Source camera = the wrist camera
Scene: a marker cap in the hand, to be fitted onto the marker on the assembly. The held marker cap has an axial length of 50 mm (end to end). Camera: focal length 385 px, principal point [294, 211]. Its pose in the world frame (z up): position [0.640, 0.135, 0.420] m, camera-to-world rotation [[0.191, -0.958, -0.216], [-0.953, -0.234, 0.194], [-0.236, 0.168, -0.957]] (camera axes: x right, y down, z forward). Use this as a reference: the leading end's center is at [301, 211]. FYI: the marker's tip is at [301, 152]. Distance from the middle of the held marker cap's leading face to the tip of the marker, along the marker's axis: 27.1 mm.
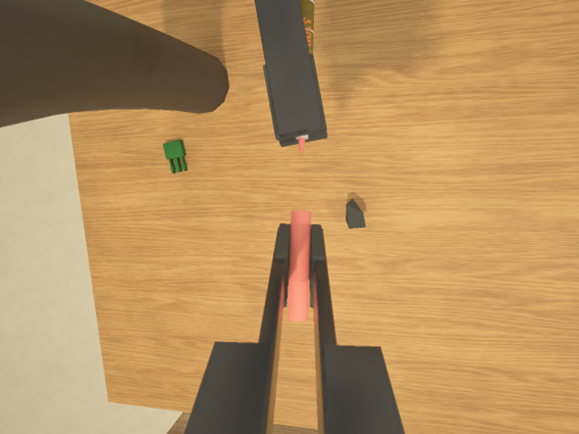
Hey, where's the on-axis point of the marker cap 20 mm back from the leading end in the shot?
[299, 253]
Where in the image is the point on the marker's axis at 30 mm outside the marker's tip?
[299, 217]
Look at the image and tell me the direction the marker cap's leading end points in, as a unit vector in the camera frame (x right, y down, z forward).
[0.03, -1.00, 0.04]
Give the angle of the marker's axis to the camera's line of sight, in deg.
78.7
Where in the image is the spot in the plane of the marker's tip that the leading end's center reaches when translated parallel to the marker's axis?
[302, 153]
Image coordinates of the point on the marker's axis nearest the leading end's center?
[299, 210]
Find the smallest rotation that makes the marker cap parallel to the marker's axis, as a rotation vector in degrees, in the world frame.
[0, 0, 0]
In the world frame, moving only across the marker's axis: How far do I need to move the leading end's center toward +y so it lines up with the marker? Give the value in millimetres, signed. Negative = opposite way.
0
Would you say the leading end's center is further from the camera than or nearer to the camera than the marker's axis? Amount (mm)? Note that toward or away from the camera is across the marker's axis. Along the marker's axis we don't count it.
Can't tell exactly from this view: somewhere between 2 mm nearer and 8 mm further. A closer look or another angle would help.
